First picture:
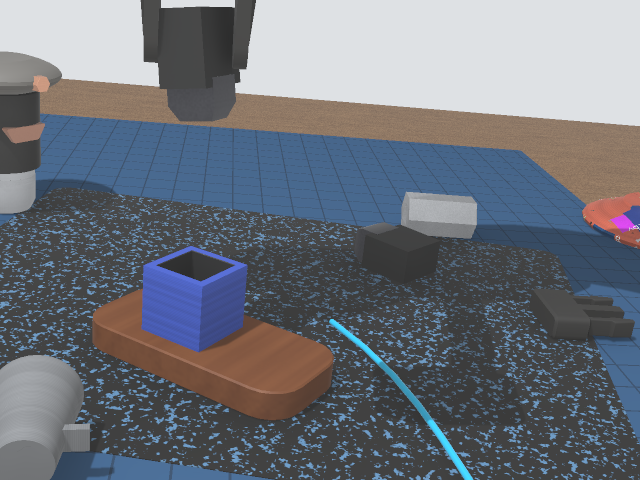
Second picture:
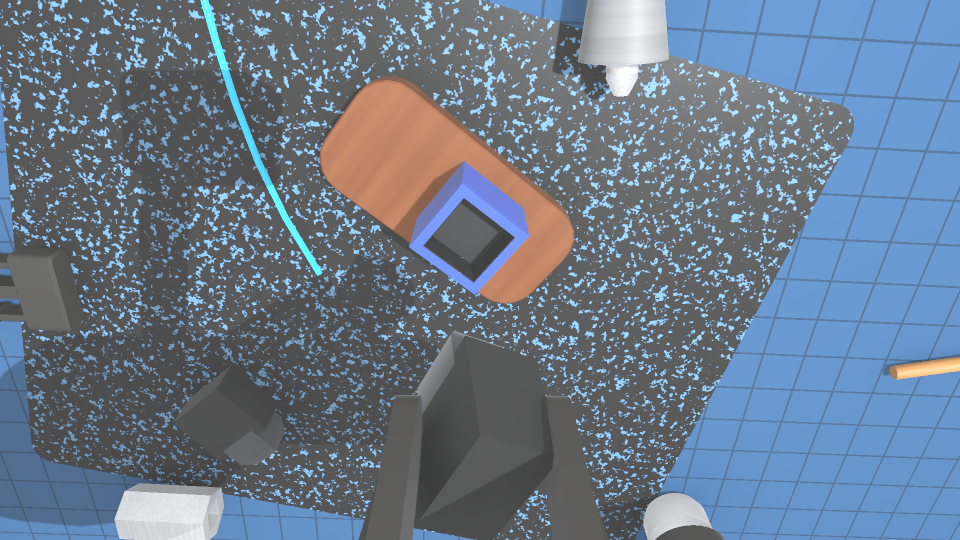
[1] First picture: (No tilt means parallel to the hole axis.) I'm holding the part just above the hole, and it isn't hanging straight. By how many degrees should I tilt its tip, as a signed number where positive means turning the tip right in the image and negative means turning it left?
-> -6.8°

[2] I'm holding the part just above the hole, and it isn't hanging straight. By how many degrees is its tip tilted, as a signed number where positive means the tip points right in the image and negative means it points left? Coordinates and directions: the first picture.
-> 6.8°

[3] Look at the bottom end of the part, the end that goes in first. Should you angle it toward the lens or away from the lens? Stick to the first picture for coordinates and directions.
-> away

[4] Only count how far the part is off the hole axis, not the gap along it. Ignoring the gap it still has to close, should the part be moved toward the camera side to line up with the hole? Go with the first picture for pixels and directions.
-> Yes

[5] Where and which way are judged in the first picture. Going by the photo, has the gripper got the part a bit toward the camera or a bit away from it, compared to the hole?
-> A bit away from the camera, 6.9 mm.

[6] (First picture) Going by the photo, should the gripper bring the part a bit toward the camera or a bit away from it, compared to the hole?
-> A bit toward the camera, 6.9 mm.
